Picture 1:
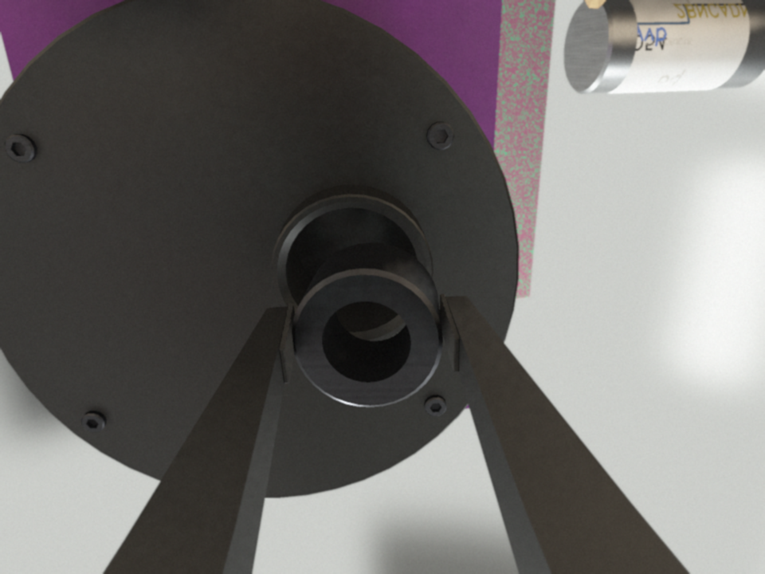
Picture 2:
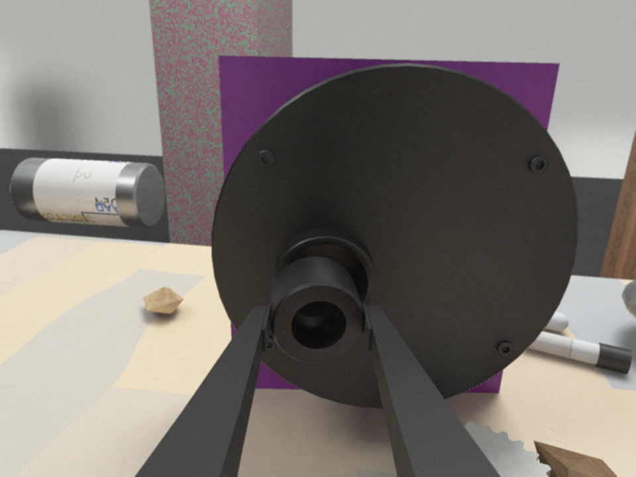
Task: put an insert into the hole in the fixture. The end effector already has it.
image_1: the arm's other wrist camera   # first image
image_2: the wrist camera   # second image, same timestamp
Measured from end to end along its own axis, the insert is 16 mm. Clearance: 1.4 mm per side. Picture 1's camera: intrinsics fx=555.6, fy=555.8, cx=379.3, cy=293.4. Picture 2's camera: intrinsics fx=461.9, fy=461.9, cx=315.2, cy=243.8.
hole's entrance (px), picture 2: [325, 287]
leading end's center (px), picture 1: [373, 306]

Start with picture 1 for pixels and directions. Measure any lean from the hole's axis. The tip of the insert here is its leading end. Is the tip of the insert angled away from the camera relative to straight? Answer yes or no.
yes
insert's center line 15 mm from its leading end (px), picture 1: [366, 339]
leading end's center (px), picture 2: [313, 295]
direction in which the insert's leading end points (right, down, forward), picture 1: [0.06, -0.35, 0.94]
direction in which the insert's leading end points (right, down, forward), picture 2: [-0.10, -0.37, 0.92]

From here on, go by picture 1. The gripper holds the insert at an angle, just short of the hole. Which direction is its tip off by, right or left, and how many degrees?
Right, 6 degrees

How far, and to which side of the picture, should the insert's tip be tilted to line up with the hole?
6° to the left
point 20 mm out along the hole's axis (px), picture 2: [326, 317]
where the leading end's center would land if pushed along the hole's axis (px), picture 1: [371, 284]
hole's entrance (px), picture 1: [352, 275]
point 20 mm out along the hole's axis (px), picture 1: [352, 317]

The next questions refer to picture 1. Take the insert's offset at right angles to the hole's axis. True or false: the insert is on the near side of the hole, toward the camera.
False

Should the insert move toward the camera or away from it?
toward
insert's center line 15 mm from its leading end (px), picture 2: [318, 323]
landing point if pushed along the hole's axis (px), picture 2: [313, 280]
